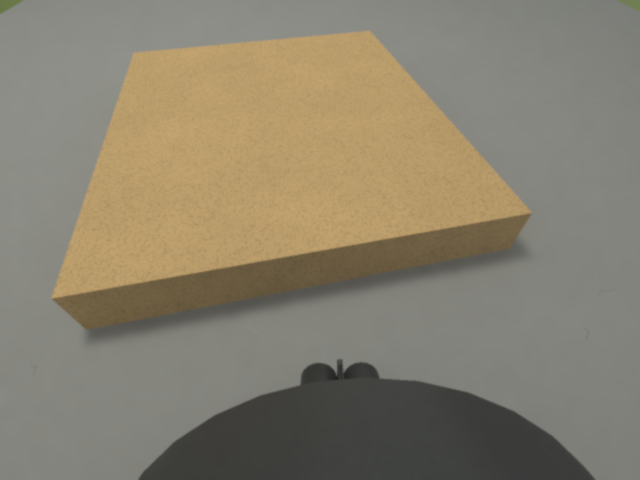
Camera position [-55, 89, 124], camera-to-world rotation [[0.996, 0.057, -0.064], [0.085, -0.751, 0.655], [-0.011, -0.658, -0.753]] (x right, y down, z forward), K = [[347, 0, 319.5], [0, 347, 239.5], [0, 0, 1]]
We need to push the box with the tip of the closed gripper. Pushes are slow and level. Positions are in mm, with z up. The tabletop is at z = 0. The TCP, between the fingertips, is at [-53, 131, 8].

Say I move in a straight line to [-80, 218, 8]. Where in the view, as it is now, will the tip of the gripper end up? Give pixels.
[295, 196]

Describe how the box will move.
It slides along with almost no turn.

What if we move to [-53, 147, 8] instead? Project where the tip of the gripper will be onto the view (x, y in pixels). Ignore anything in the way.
[341, 331]

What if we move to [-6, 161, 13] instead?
[472, 297]

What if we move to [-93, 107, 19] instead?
[188, 437]
